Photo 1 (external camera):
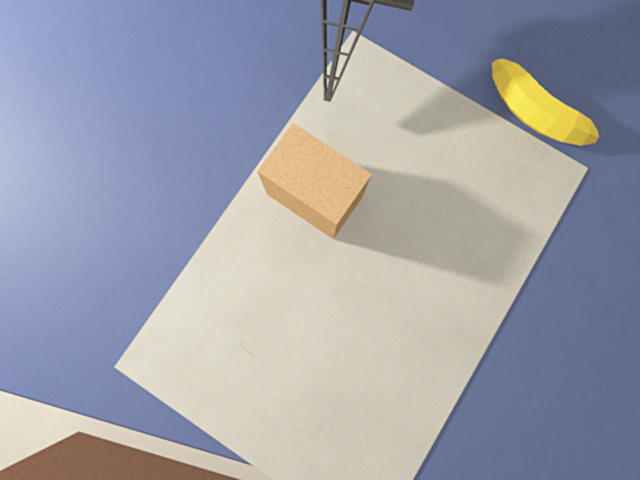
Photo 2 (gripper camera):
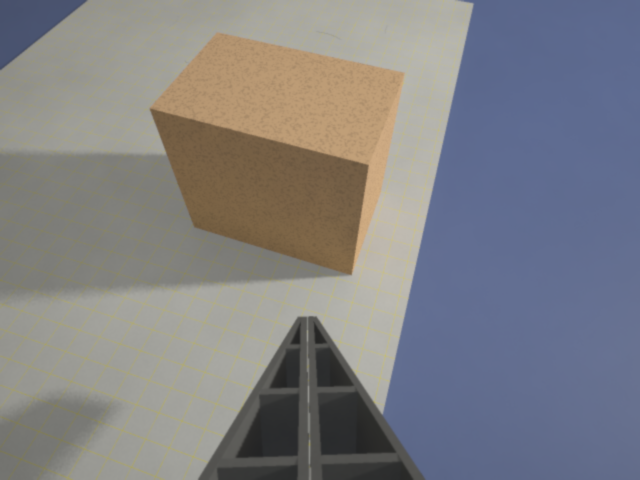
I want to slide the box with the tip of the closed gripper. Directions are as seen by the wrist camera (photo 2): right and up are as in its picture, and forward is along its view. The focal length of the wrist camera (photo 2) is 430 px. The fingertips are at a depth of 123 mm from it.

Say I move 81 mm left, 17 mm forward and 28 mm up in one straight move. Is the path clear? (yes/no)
yes

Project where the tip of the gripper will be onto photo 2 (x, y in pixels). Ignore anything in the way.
(60, 235)
